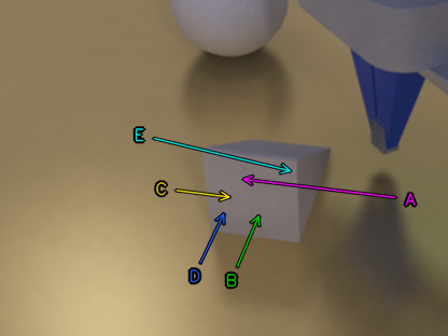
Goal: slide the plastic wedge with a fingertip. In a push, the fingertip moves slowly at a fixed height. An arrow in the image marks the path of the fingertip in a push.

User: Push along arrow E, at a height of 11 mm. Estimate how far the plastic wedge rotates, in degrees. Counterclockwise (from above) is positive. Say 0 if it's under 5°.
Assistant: -42

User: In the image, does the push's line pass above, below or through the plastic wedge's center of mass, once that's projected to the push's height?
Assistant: Above it

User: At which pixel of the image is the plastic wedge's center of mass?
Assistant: (267, 176)

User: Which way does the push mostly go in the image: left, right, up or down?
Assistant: right

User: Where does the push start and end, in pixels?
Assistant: From (153, 138) to (289, 170)
